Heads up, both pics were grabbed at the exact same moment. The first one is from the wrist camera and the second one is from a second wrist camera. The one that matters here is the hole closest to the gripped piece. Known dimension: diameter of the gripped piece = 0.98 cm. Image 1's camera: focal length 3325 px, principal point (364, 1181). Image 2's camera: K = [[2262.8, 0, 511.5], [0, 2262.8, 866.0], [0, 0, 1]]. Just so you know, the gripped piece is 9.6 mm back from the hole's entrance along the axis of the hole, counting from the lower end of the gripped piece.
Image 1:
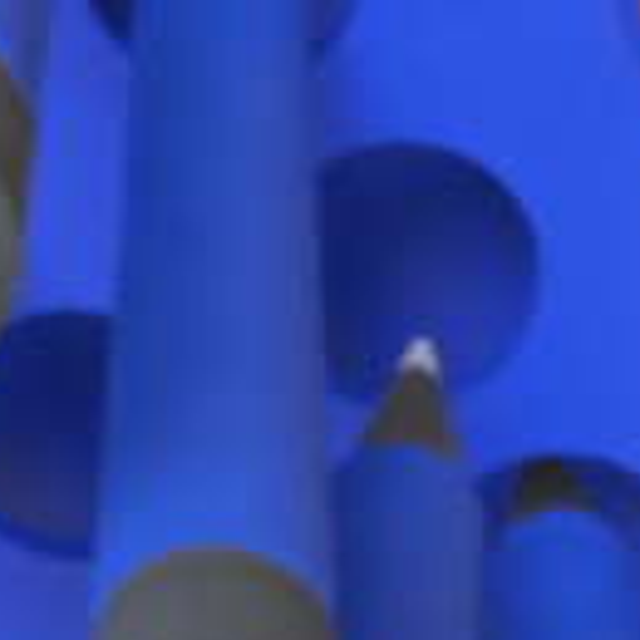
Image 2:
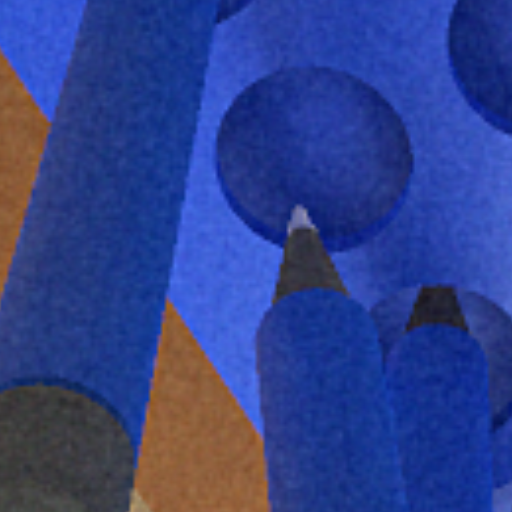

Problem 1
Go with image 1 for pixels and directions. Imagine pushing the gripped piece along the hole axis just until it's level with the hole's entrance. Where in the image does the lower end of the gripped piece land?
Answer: (415, 279)
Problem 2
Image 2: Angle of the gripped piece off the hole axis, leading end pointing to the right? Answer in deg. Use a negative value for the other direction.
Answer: -6
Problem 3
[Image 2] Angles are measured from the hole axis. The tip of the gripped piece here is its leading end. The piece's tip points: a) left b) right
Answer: a
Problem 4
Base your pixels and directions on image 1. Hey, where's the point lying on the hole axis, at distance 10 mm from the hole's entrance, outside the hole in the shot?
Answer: (406, 348)
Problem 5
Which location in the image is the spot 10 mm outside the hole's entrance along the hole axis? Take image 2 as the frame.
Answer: (309, 214)
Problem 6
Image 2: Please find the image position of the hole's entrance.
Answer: (313, 162)
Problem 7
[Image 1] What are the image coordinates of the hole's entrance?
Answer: (400, 278)
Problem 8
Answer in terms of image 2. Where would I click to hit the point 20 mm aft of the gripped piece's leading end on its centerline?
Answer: (314, 326)
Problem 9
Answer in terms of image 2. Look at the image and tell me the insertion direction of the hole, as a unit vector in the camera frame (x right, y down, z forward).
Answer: [-0.03, -0.67, 0.74]
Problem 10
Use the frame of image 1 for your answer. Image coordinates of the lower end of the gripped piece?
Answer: (421, 346)
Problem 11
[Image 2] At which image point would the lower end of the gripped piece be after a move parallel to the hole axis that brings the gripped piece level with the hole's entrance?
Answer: (303, 162)
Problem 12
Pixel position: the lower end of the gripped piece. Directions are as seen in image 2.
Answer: (299, 211)
